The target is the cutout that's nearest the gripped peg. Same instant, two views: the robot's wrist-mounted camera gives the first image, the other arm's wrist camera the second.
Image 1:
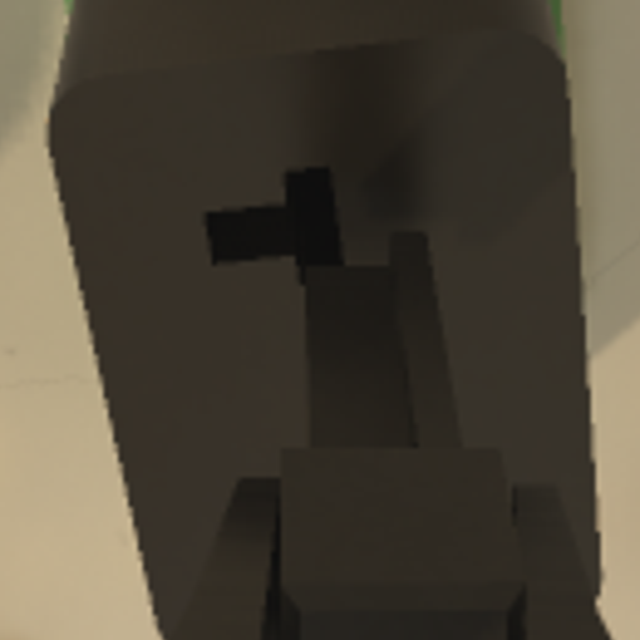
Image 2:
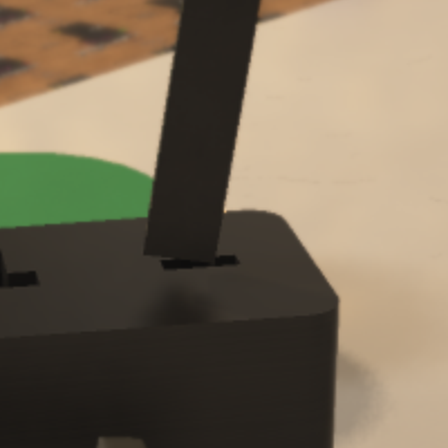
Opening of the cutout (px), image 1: [273, 231]
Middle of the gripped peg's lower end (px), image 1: [365, 288]
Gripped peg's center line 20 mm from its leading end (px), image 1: [376, 405]
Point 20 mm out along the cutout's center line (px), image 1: [270, 380]
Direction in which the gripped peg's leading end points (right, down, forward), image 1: [-0.05, -0.45, 0.89]
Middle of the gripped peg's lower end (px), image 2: [177, 246]
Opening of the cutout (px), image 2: [195, 253]
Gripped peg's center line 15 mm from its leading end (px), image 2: [196, 132]
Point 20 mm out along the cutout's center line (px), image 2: [196, 105]
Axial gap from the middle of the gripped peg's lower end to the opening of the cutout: 4 mm
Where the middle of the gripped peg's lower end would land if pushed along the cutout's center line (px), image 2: [176, 273]
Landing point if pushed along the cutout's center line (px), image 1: [363, 263]
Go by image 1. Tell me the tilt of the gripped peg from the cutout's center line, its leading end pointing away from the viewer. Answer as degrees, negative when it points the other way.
8.6
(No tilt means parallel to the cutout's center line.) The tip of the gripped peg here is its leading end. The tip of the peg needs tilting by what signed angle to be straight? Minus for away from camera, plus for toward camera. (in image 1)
+8.6°
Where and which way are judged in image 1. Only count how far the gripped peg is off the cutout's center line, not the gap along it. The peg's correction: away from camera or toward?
Toward the camera.
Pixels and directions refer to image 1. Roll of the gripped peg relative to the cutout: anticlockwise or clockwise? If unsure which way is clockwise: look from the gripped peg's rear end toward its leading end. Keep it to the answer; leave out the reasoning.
Clockwise
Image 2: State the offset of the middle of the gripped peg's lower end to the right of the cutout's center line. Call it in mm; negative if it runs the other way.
-2
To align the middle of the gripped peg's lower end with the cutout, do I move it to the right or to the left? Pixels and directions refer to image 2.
Right
